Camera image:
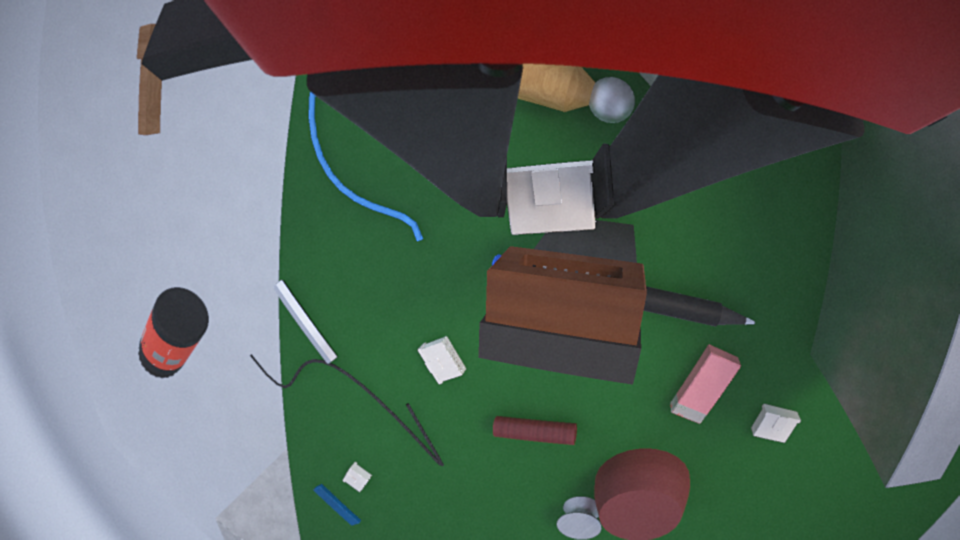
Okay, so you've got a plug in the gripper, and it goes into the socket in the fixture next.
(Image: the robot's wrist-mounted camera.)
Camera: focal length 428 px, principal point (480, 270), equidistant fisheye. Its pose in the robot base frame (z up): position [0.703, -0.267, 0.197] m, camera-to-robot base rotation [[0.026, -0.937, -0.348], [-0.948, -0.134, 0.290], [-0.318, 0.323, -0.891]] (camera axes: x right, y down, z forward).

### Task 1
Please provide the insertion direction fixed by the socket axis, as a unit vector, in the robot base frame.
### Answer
[-1.00, 0.00, 0.00]

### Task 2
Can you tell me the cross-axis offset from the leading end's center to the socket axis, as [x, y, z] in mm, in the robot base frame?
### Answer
[0.0, -7.9, 23.1]

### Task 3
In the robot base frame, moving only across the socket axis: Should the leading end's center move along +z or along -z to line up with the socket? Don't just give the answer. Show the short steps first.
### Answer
Move right ≈ 5.1 mm, along [0.00, -0.99, -0.12]
Move to the far side ≈ -23.9 mm, along [0.00, 0.12, -0.99]
z: 5.1 × -0.12 + -23.9 × -0.99 = 23.0 mm
Answer: +z

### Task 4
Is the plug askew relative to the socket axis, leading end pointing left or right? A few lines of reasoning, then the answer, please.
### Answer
Leading end at (553, 228)
10 mm back along its center line: (549, 193)
If it were straight, that would be at (556, 192)
The difference has a component of 6.5 px left
At about 3.68 px/mm, that's 6.5 / 3.68 = 1.8 mm
Its tail end leans asin(1.8 / 10) = 10° that way, so its leading end points right
Answer: right

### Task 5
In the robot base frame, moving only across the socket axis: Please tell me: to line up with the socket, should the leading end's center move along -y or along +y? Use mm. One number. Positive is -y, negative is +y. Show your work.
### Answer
Move right ≈ 5.1 mm, along [0.00, -0.99, -0.12]
Move to the far side ≈ -23.9 mm, along [0.00, 0.12, -0.99]
y: 5.1 × -0.99 + -23.9 × 0.12 = -7.9 mm
Answer: +7.9

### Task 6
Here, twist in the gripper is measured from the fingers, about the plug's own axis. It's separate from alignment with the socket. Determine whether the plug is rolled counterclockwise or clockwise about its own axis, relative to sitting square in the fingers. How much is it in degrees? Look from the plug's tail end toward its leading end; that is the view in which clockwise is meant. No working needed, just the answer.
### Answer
15° clockwise

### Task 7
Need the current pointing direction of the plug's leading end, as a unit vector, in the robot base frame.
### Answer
[-0.98, -0.17, -0.06]

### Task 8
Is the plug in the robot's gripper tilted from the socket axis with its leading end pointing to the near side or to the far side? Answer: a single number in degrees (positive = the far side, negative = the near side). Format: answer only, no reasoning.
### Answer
+3

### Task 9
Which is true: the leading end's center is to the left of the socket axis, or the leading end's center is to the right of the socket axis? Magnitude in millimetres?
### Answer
5.1 mm left

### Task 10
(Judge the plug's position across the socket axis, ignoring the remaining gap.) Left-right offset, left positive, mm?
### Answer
5.1 mm

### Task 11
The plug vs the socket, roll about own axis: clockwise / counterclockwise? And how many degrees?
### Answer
3° counterclockwise

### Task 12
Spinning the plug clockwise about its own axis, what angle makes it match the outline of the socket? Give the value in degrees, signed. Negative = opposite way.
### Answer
+3

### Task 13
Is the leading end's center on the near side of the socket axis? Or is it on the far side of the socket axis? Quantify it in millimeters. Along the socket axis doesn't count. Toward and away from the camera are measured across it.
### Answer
23.9 mm to the far side

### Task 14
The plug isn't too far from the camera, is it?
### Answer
Yes, it is.
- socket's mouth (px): (571, 265)
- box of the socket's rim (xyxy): [516, 254, 622, 279]
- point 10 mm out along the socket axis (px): (575, 222)
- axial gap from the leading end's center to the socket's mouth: 2.3 mm
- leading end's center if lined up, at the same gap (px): (572, 256)
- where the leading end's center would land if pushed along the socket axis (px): (553, 236)
